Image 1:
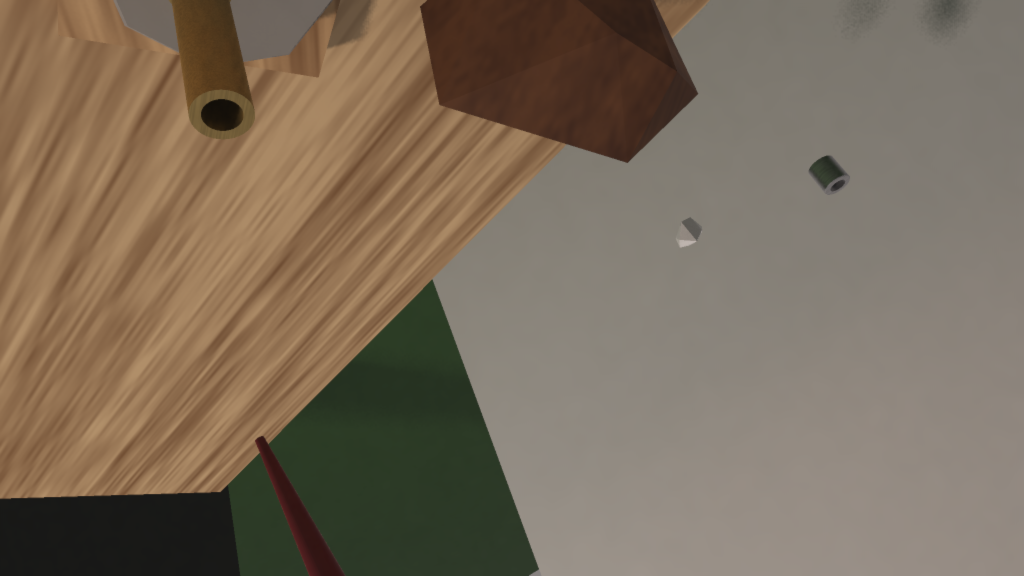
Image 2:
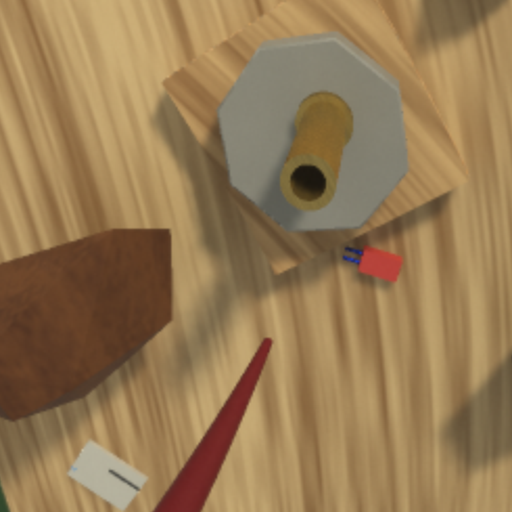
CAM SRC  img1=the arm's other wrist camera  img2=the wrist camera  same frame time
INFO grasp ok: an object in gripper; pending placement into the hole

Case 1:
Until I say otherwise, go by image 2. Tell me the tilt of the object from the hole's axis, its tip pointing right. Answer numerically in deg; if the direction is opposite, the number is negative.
+4.8
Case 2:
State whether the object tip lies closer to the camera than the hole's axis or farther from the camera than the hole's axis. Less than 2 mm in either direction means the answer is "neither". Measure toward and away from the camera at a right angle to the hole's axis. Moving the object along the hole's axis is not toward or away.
closer
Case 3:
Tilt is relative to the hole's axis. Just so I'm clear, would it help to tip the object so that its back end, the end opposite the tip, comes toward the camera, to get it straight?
Yes
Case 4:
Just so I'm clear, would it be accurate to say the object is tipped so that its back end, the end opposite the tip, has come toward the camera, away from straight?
No
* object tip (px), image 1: [259, 439]
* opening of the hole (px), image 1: [222, 115]
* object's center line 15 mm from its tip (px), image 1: [298, 518]
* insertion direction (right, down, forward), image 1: [-0.35, -0.78, 0.52]
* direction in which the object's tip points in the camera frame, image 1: [-0.56, -0.69, 0.45]
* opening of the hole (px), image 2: [308, 182]
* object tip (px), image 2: [268, 341]
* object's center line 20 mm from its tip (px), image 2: [219, 436]
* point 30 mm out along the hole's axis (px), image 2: [293, 230]
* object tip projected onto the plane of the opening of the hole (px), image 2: [318, 172]
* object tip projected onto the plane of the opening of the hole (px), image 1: [205, 116]
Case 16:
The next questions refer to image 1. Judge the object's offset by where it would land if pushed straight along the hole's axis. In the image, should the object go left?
No
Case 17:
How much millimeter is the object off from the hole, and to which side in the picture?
3.6 mm to the left
